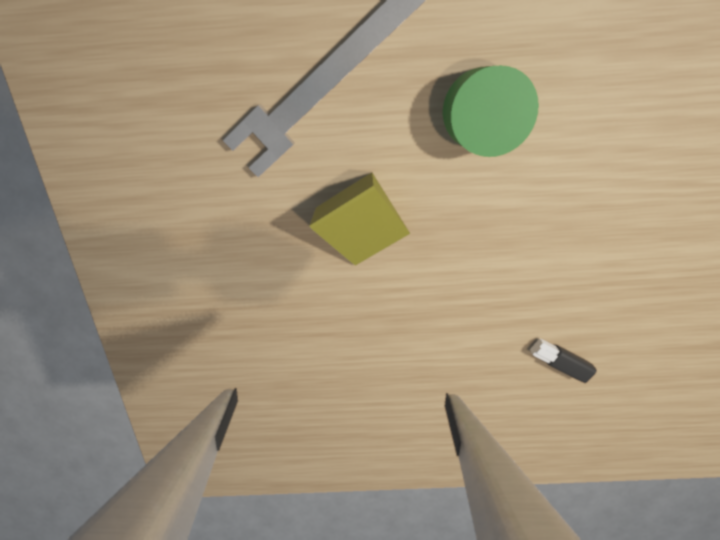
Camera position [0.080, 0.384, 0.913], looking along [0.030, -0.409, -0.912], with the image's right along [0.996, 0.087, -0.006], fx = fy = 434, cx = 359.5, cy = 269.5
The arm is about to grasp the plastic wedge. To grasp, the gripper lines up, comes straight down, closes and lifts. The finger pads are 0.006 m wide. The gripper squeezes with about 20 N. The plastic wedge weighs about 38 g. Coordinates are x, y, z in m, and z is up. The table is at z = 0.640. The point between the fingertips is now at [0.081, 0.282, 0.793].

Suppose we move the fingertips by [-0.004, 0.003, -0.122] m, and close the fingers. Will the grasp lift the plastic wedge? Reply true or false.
false

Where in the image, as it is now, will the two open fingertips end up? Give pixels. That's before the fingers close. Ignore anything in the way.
[284, 253] and [404, 256]

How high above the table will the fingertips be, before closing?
0.031 m

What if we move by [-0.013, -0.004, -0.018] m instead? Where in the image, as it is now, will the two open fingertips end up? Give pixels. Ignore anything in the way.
[216, 368] and [402, 373]

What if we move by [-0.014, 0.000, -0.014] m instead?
[209, 366] and [401, 370]

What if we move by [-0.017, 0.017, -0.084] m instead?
[246, 253] and [388, 256]

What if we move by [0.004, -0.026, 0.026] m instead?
[229, 516] and [456, 521]

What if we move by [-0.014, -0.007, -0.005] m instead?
[202, 396] and [400, 400]

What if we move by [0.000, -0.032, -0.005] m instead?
[243, 450] and [428, 454]

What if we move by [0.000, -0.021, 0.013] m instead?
[229, 467] and [441, 472]

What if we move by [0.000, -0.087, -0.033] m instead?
[260, 488] and [404, 491]
